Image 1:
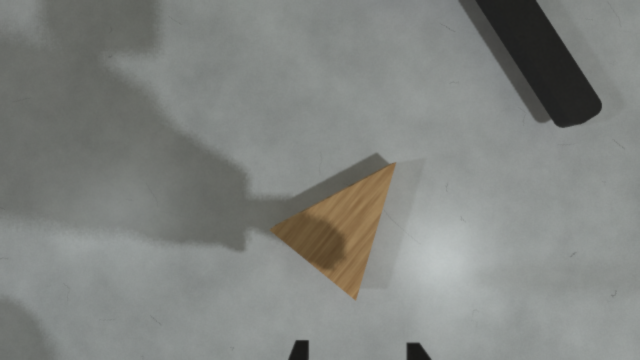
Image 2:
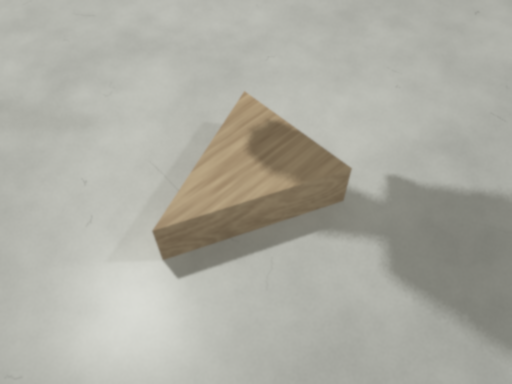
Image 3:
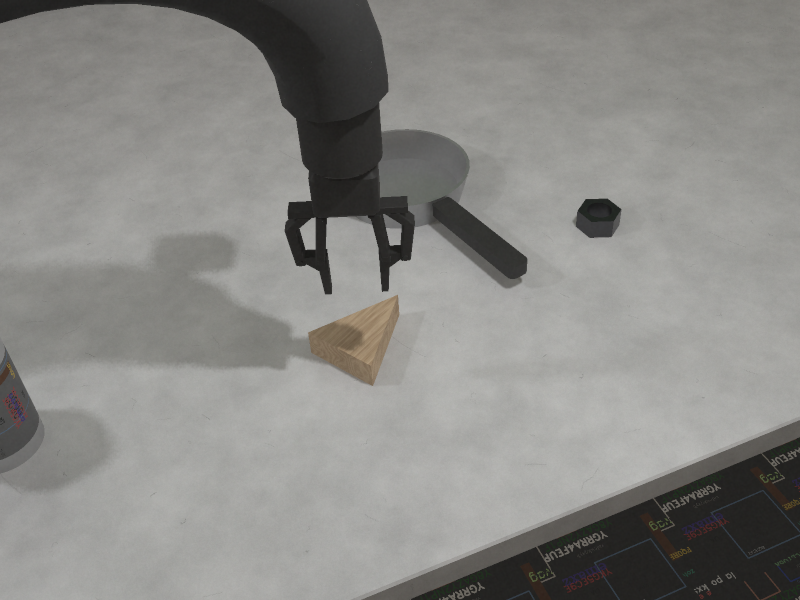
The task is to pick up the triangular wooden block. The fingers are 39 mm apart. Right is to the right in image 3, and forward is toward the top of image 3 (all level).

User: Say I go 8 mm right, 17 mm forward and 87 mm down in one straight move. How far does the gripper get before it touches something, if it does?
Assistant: About 83 mm
